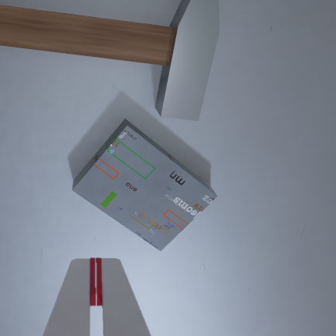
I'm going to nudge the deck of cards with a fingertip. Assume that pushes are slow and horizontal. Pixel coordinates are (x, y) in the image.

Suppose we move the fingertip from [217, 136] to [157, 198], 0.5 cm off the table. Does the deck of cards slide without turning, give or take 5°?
No.
